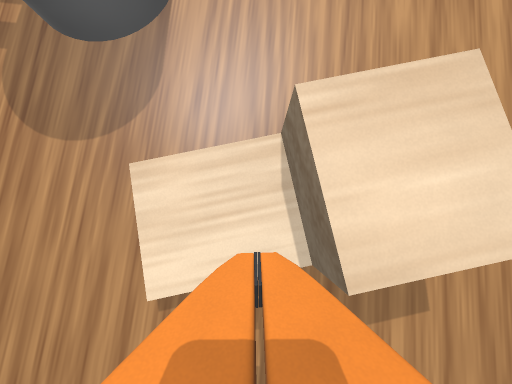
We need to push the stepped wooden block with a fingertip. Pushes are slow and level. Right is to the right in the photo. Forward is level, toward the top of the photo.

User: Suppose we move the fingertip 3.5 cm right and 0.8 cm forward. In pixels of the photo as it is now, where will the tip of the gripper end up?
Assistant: [347, 241]

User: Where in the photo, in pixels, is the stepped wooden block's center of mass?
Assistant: [329, 188]

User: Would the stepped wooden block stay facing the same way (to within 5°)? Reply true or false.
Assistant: false

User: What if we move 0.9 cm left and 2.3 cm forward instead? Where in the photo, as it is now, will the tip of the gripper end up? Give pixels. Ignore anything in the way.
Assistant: [235, 203]
